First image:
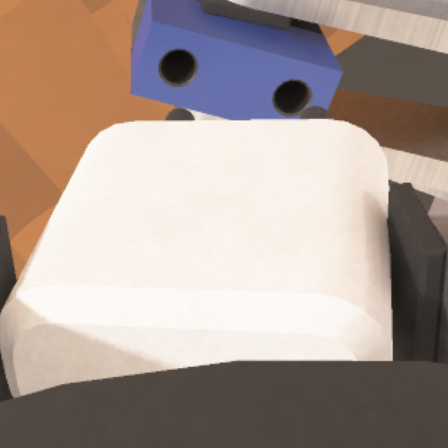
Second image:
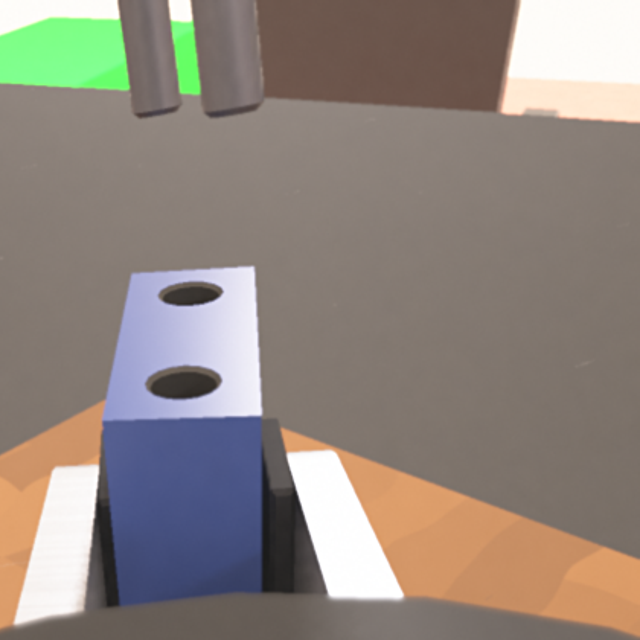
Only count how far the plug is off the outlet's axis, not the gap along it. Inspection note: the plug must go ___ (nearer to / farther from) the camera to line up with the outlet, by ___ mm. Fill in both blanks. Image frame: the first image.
Farther from, 1 mm
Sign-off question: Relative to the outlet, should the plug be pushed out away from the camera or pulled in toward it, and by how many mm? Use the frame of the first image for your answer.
Out away from the camera, 1 mm
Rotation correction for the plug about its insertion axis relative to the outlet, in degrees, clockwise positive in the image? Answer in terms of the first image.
+21
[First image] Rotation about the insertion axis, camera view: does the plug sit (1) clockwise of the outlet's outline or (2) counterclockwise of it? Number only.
2
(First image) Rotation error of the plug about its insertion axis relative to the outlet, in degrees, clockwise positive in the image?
-21
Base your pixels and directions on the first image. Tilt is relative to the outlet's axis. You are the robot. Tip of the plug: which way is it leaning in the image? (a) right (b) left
a
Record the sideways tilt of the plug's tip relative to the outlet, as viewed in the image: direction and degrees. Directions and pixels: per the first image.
Right, 11°
